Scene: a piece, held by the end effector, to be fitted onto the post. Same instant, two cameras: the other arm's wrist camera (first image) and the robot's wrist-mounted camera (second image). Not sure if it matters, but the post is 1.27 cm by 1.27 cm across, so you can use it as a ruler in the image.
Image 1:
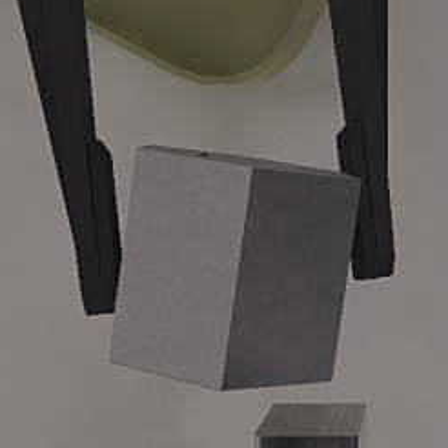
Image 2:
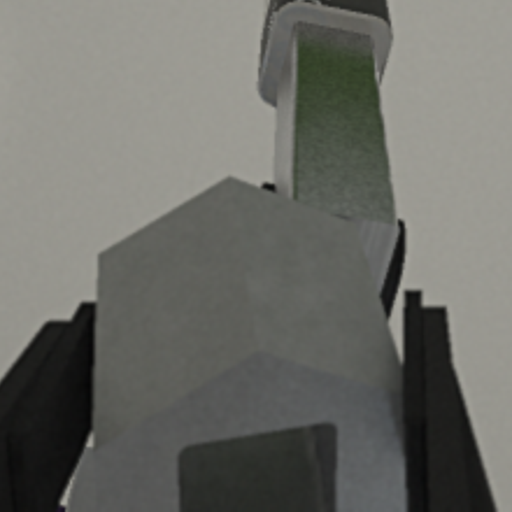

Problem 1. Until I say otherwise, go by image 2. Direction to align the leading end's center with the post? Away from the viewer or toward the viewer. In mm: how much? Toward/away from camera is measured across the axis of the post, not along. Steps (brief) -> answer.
Image 2: leading end at [231, 296], post at [332, 263]
Image 1: leading end at [225, 356], post at [313, 418]
Let g be the gap along the axis, d the offset away from image 2's camera, and s the offset to the right in image 2
s ≈ -10.9 mm
In image 2 it looks 2.6 mm out along the axis: 0.61 g + 0.79 d + 0.05 s = 2.6
In image 1 it looks 8.3 mm out along the axis: 0.95 g - 0.32 d + 0.01 s = 8.3
Solving: g = 8.1 mm, d = -2.3 mm
Final answer: Away, 2.3 mm
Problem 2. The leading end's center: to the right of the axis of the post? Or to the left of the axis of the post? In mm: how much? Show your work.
Leading end at [231, 296], post at [332, 263]
Gap along the axis ≈ 8.2 mm
Pushed straight on, it lands at [235, 247]
Its miss has a component of 97.6 px to the left
Scale that way ≈ 8.95 px/mm
Offset = 97.6 / 8.95 = 10.9 mm
Final answer: Left, 10.9 mm
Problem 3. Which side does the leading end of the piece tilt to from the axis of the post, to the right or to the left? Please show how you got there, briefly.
Leading end at [231, 296]
20 mm back along its center line: [252, 446]
If it were straight, that would be at [216, 448]
The difference has a component of 35.8 px to the right
At about 11.56 px/mm, that's 35.8 / 11.56 = 3.1 mm
Its back end leans asin(3.1 / 20) = 9° that way, so its leading end points to the left
Final answer: Left
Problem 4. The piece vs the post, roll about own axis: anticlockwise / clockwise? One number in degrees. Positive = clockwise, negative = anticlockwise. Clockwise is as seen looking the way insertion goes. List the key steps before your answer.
Across its leading end, its midline runs from [101, 313] to [353, 280]
Matched to the post, that would run from [103, 290] to [349, 302]
So it's rolled about 13° anticlockwise
Final answer: -13
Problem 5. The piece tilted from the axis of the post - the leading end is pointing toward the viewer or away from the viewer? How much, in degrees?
0°
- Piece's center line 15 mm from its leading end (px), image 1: [241, 240]
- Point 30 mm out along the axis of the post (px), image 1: [310, 185]
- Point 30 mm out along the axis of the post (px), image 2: [341, 481]
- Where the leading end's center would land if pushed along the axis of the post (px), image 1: [226, 418]
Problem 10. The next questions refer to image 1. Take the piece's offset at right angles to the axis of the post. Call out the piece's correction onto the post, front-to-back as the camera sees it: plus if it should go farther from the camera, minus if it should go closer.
-2.3 mm
